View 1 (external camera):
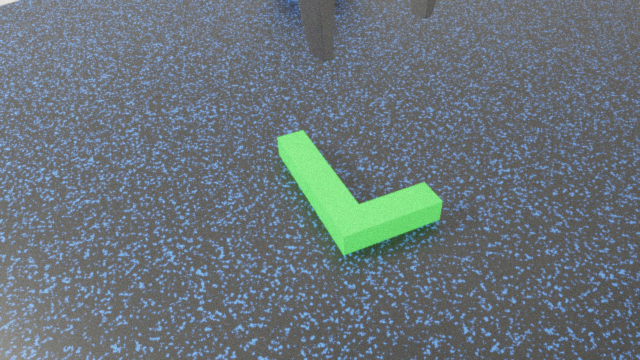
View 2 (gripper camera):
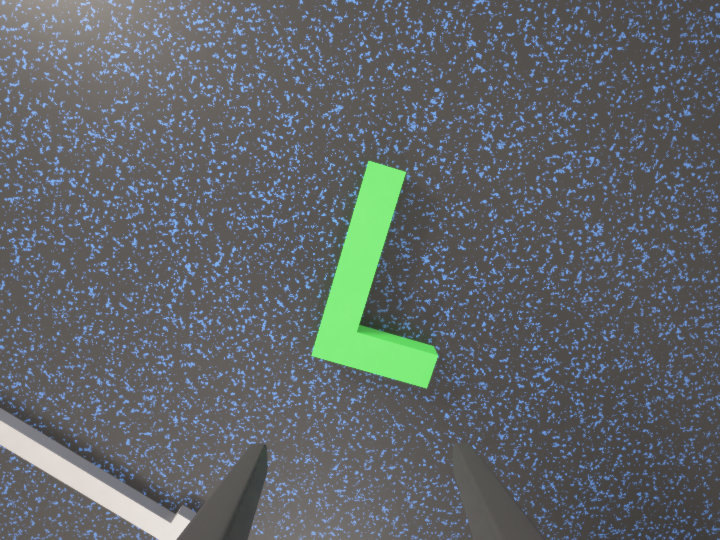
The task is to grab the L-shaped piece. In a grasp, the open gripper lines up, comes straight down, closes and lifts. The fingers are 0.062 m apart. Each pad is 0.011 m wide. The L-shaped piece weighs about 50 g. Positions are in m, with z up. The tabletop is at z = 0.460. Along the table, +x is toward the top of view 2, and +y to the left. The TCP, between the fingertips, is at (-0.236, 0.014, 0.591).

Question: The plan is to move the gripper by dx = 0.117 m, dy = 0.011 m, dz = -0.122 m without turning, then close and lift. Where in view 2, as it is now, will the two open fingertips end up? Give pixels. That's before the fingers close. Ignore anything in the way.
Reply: (283, 134) and (396, 133)

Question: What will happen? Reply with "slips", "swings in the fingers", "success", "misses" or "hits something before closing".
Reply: misses
